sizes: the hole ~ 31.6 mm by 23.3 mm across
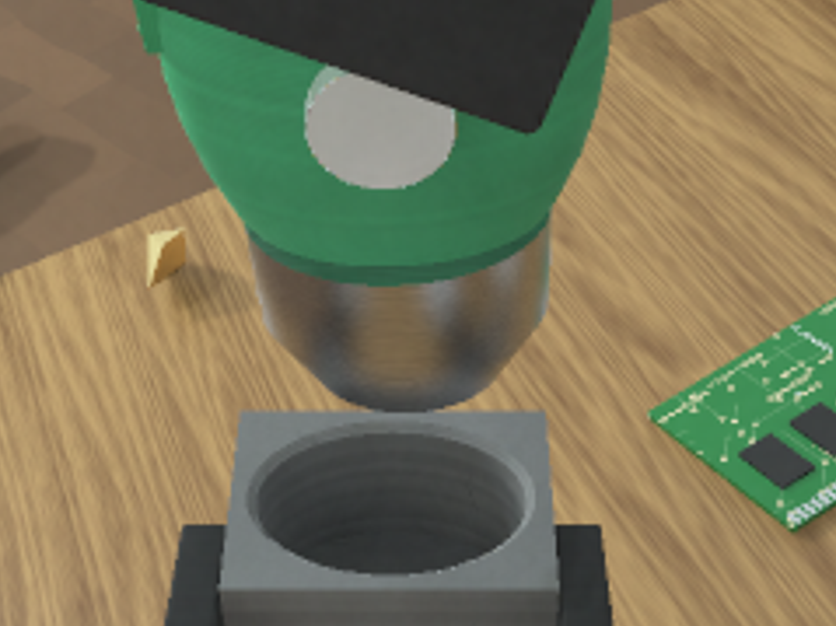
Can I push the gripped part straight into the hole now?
No. Swing the gripped part's rear end 3° right and 8° to the far side, pivoting on its tip. Shift the gripped part 2.3 mm left. Then slide it straight in.
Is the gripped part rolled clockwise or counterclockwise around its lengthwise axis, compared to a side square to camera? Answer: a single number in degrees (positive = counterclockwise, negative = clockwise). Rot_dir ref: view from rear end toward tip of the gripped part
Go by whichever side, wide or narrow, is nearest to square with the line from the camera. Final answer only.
-4
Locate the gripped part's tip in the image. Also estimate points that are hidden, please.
[409, 361]
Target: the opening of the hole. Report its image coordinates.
[391, 494]
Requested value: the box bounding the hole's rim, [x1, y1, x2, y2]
[255, 427, 525, 568]
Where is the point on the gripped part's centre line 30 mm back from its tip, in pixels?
[390, 130]
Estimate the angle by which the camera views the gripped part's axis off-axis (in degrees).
42°
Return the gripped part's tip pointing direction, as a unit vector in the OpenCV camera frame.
[0.04, 0.51, 0.86]
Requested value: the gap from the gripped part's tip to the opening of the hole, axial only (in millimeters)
19.9 mm
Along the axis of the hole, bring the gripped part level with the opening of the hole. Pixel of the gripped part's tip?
[411, 495]
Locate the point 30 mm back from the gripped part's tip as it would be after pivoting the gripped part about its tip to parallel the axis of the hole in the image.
[406, 99]
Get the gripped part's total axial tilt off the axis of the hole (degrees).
9°
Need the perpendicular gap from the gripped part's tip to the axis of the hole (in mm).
2.3 mm
